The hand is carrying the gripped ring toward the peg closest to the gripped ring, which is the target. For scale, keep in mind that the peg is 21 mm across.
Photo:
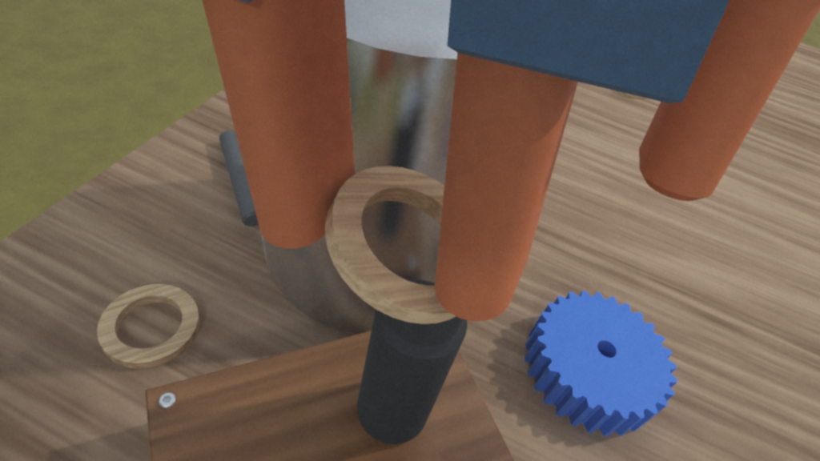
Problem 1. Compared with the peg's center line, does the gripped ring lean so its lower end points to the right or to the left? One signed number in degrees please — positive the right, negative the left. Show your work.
Lower end at [406, 246]
10 mm back along its center line: [430, 216]
If it were straight, that would be at [415, 210]
The difference has a component of 16.1 px to the right
At about 5.57 px/mm, that's 16.1 / 5.57 = 2.9 mm
Its rear end leans asin(2.9 / 10) = 17° that way, so its lower end points to the left
Answer: -17
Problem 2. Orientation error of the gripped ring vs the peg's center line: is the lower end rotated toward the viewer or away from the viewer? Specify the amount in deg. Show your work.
Lower end at [406, 246]
10 mm back along its center line: [430, 216]
If it were straight, that would be at [415, 210]
The difference has a component of 0.3 px toward the viewer
At about 3.9 px/mm, that's 0.3 / 3.9 = 0.1 mm
Its rear end leans asin(0.1 / 10) = 1° that way, so its lower end points away from the viewer
Answer: away, 1°
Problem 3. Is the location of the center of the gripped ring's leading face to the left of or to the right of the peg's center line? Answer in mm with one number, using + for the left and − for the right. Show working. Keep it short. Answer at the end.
Lower end at [406, 246], peg at [423, 312]
Gap along the axis ≈ 20.1 mm
Pushed straight on, it lands at [392, 305]
Its miss has a component of 31.6 px to the left
Scale that way ≈ 4.52 px/mm
Offset = 31.6 / 4.52 = 7.0 mm
Answer: 7.0
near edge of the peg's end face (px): [415, 344]
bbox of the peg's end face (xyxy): [385, 281, 460, 345]
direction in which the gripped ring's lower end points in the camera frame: [-0.43, 0.56, 0.71]
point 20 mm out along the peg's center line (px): [441, 254]
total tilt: 17°
